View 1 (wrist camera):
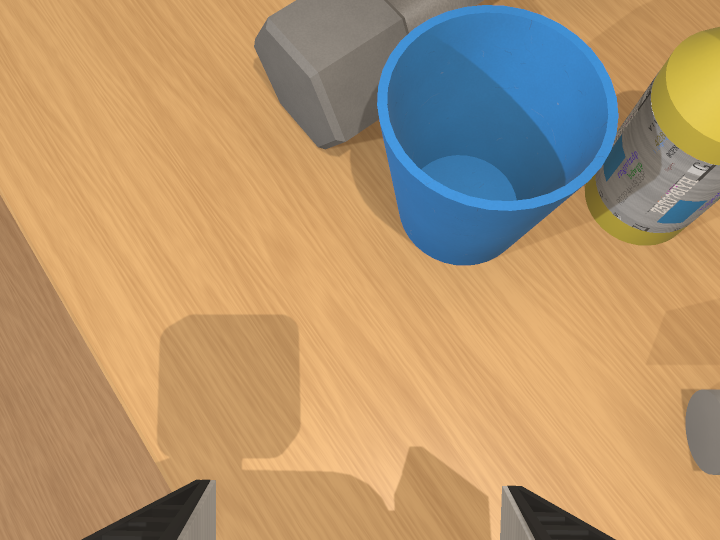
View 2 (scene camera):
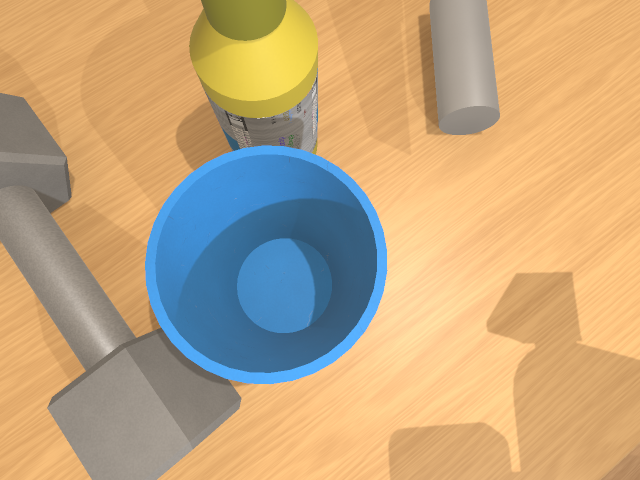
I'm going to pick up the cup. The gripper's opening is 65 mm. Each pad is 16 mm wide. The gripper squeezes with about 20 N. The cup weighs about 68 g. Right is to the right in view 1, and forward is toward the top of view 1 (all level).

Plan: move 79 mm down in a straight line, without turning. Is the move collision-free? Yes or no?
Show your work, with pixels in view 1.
Path of the gripper's tip: (358, 515) to (358, 512)
Height above the table: 120 mm to 41 mm
Nothing is in the way.
Answer: Yes
